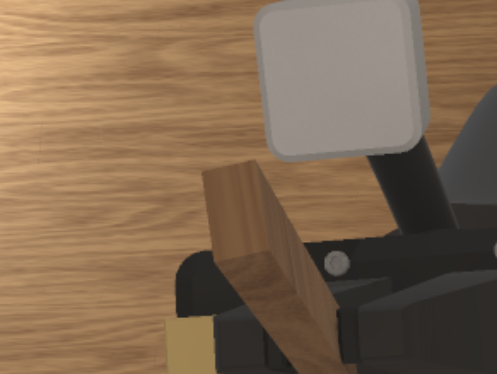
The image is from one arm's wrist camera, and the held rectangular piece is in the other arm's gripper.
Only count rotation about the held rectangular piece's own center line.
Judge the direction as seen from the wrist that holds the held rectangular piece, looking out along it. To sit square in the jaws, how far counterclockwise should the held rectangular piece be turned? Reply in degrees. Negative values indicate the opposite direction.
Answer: 9

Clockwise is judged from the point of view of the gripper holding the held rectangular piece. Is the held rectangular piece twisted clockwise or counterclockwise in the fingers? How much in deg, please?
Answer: clockwise, 9 degrees
